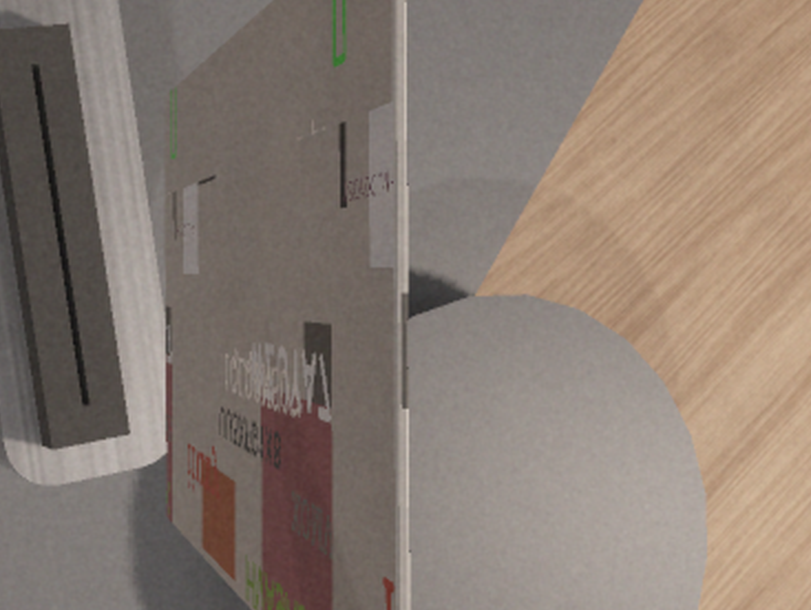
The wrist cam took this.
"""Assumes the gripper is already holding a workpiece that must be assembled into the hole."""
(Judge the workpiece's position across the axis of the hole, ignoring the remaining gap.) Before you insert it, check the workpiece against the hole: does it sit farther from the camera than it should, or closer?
Farther
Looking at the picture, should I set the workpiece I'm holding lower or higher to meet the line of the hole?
higher
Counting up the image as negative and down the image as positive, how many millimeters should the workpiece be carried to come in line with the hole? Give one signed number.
-11 mm
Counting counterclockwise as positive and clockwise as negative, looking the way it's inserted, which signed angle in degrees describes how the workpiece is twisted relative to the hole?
-8°
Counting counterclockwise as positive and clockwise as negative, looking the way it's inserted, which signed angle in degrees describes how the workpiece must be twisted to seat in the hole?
8°
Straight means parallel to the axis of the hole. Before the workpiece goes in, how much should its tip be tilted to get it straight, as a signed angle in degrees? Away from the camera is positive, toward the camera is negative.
-10°
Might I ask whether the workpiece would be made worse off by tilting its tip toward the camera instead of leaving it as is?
No
